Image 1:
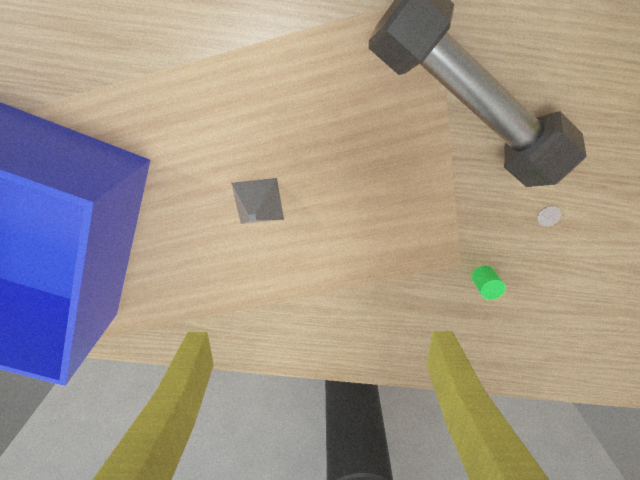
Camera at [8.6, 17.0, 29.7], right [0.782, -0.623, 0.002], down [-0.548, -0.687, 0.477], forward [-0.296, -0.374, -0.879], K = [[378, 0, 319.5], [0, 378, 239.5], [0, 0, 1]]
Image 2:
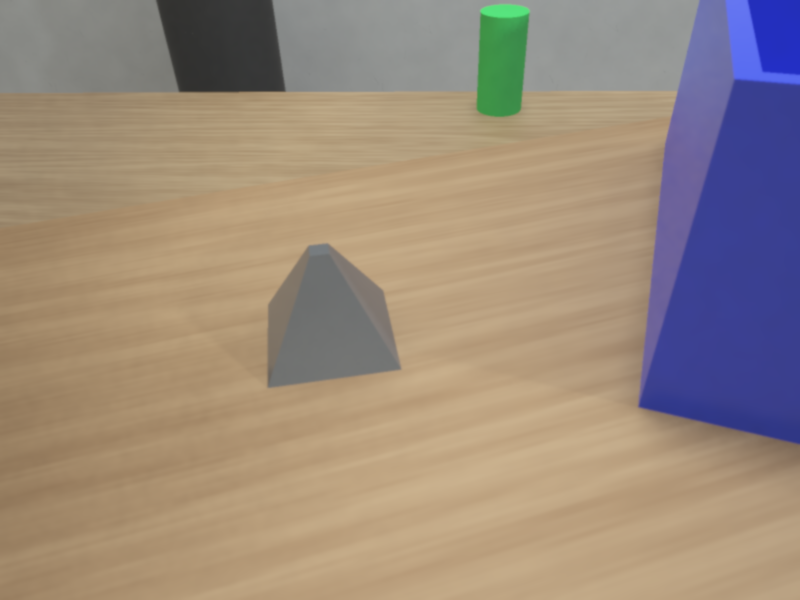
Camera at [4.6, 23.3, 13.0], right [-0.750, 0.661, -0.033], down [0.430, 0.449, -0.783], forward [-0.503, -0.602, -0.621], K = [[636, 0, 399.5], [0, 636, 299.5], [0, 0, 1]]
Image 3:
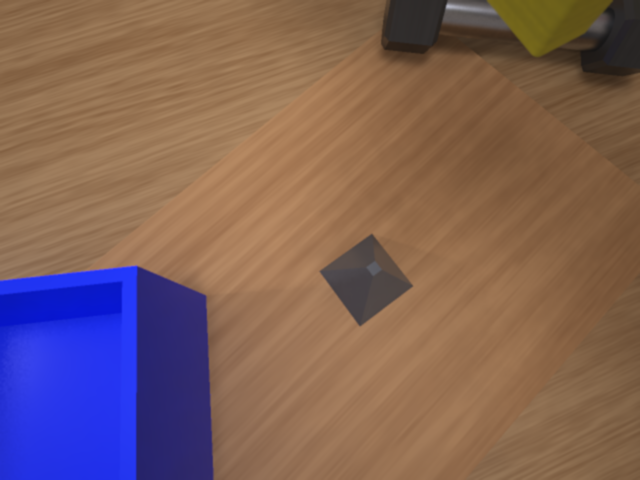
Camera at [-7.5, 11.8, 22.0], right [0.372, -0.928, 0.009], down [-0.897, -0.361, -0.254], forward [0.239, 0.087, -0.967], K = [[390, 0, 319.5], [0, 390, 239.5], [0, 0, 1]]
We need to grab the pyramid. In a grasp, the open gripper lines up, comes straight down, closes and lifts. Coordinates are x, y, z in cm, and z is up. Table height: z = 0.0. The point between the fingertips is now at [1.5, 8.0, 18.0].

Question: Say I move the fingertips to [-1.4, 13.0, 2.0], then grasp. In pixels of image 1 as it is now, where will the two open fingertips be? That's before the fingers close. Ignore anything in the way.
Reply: [189, 174] and [309, 174]

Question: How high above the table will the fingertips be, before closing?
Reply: 2.0 cm

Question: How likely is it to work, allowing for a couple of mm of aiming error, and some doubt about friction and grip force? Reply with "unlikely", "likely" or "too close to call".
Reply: unlikely

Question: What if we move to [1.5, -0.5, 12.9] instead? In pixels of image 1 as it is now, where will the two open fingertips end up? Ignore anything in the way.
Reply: [332, 368] and [478, 368]

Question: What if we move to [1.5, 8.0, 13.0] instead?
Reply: [234, 281] and [405, 280]

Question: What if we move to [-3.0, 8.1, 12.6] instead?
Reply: [179, 315] and [337, 315]

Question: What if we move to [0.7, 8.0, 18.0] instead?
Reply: [198, 357] and [414, 356]

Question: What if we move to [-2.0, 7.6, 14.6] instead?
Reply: [187, 337] and [359, 337]

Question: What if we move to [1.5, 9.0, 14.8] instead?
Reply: [212, 289] and [402, 289]

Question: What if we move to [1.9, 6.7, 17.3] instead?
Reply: [243, 351] and [448, 351]
